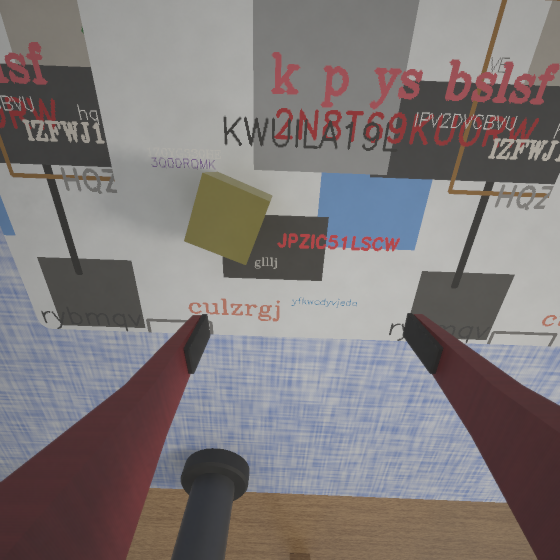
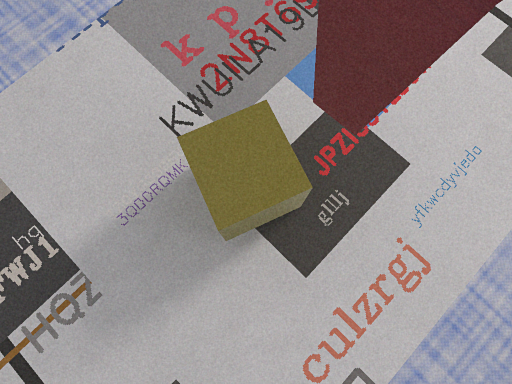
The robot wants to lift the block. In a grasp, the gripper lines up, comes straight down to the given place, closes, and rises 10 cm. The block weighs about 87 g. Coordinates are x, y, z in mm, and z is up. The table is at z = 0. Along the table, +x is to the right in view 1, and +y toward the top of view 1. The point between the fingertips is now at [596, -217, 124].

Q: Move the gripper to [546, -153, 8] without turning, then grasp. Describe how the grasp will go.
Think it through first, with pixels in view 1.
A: Open fingertips: [175, 166] and [287, 165]
Their height above the table: 8 mm
Way in: clear.
The fingers overlap it by 35 mm from their tips.
They only catch its edge, so the first finger pushes it aside.
Answer: A finger catches its edge, and pushes it aside.
